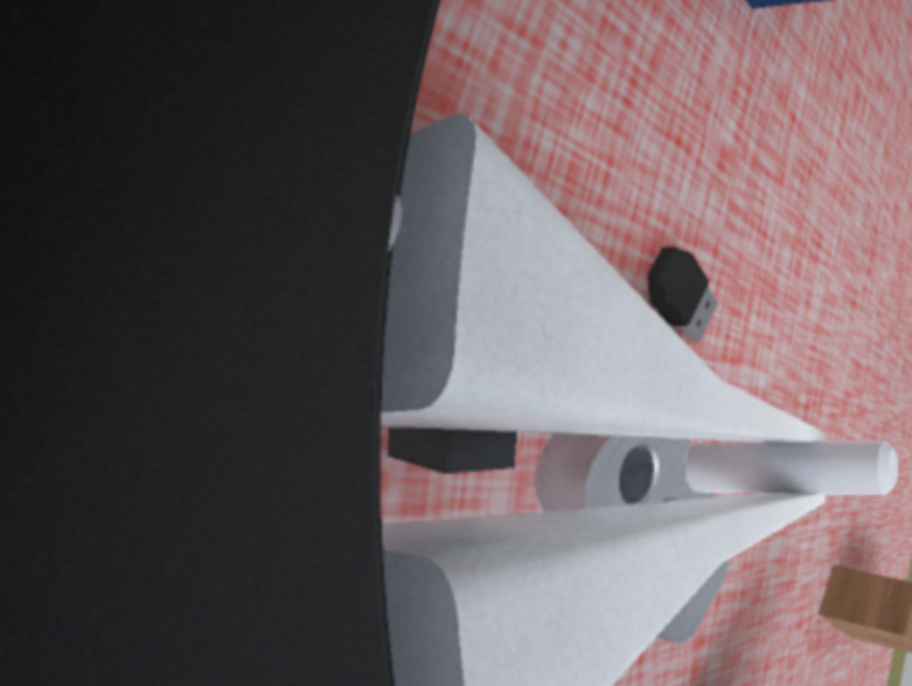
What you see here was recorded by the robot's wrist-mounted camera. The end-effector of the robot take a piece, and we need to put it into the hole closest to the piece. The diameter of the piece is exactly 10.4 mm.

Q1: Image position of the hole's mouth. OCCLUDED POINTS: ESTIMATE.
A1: [639, 475]

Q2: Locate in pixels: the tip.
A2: [691, 467]

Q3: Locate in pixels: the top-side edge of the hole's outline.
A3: [645, 446]

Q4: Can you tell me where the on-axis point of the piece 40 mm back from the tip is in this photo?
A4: [874, 467]

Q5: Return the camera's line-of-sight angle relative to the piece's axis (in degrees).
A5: 59.6 deg

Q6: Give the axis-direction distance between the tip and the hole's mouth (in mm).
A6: 15 mm

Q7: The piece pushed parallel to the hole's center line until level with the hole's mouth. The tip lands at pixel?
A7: [635, 456]

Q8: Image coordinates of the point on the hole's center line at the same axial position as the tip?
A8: [694, 487]

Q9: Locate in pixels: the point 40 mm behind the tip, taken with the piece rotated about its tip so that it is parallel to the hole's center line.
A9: [869, 502]

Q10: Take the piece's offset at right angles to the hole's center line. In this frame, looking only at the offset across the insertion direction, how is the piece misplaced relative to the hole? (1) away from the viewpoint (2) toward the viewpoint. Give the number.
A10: 2

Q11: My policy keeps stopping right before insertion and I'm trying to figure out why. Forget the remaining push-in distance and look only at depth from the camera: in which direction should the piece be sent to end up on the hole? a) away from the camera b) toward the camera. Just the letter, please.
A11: a

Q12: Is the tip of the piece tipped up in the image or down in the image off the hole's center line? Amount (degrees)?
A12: down, 9.5 deg

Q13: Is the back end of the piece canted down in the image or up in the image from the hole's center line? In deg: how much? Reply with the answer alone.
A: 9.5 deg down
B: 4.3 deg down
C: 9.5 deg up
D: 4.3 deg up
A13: C

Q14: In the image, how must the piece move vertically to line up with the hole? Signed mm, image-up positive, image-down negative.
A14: -4 mm

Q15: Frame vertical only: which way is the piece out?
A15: Toward the top
